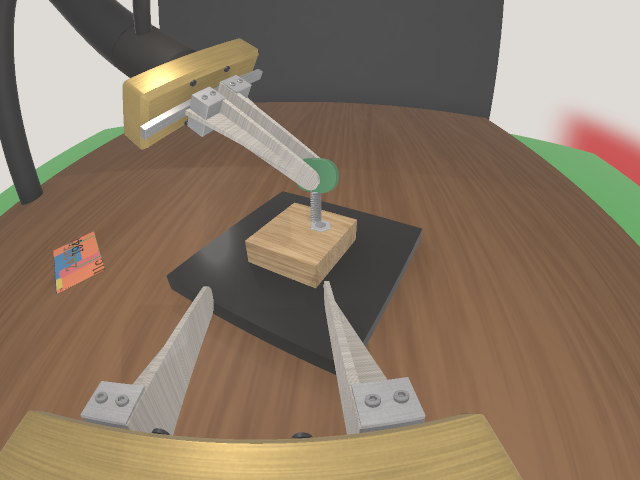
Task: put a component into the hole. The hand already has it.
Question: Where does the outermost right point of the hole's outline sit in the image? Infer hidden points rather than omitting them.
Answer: [326, 224]

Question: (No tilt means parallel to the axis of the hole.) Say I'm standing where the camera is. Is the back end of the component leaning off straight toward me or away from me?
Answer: Away

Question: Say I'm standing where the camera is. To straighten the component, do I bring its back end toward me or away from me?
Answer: Toward

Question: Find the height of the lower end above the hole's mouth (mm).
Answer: 7.9

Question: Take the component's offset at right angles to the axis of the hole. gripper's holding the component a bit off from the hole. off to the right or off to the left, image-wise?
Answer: to the left

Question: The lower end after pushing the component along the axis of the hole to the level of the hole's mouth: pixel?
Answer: [316, 230]

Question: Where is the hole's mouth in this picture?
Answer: [320, 224]

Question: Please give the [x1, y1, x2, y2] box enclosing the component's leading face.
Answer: [310, 219, 321, 222]

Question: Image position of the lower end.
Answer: [316, 220]

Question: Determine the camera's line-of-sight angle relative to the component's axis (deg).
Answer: 72

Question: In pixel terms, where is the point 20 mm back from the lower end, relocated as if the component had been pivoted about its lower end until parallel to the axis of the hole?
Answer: [316, 195]

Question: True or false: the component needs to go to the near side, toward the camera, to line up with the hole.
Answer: False

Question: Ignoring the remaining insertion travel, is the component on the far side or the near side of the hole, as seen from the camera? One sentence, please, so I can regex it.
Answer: It is on the near side.
